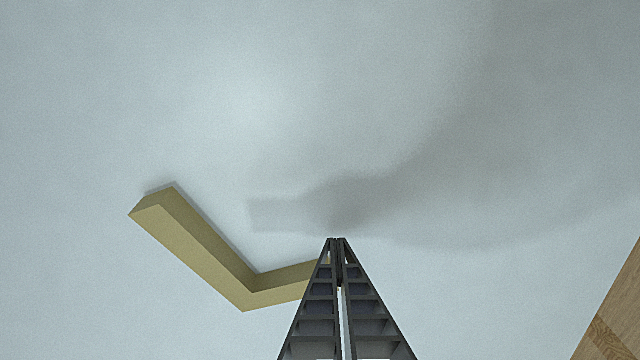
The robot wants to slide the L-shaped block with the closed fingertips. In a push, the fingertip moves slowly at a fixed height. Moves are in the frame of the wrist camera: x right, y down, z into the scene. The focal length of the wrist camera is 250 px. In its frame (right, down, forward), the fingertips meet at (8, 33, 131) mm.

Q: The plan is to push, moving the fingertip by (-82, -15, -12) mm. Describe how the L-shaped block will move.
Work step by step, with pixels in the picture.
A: The push goes from (335, 242) to (165, 217).
In the picture, it goes mostly left.
The center of mass is at (243, 267).
The push's line passes above the center of mass.
Pushing left, above the center of mass, turns it counterclockwise.
Answer: It slides, and turns counterclockwise by about 15° (seen from above).
